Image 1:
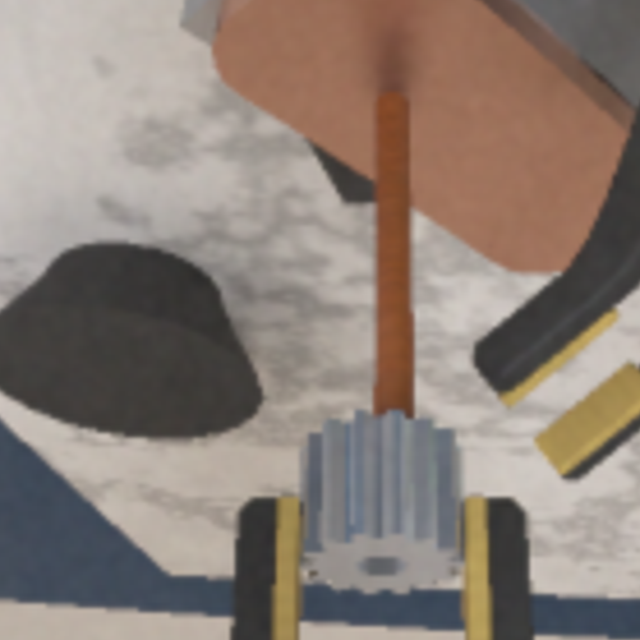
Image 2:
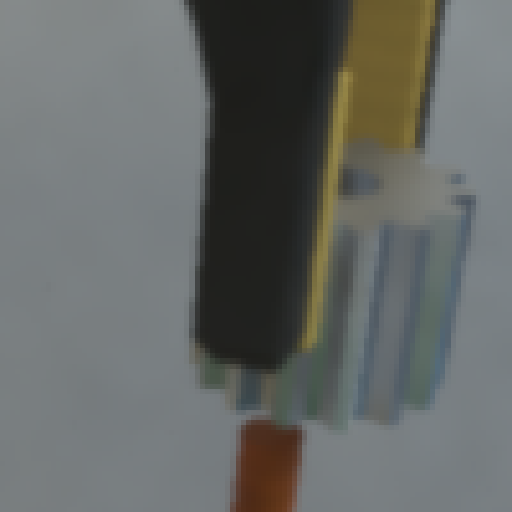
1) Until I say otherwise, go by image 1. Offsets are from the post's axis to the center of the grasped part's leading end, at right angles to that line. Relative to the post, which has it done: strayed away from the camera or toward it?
toward

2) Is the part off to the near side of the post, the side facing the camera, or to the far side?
near

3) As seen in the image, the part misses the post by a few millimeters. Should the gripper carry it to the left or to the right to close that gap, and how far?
To the right, 1.5 mm

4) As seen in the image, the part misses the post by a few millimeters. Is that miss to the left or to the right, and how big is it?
To the left, 1.5 mm

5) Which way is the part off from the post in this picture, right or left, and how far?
Left, 1.5 mm
